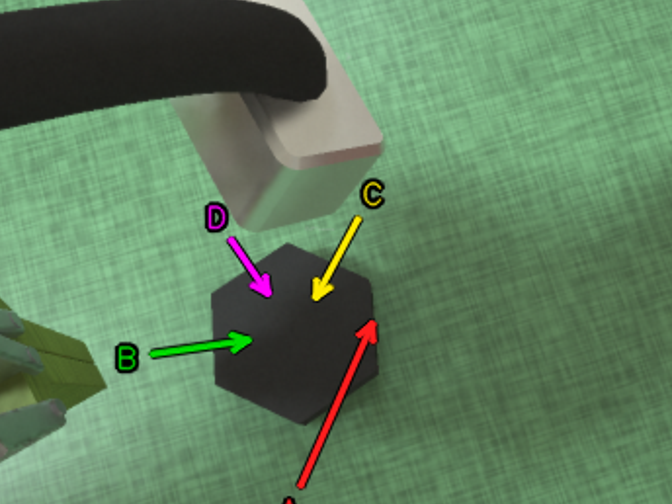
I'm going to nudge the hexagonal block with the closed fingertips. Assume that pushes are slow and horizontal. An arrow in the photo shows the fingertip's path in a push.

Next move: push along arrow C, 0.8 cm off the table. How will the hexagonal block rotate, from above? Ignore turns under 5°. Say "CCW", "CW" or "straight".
straight
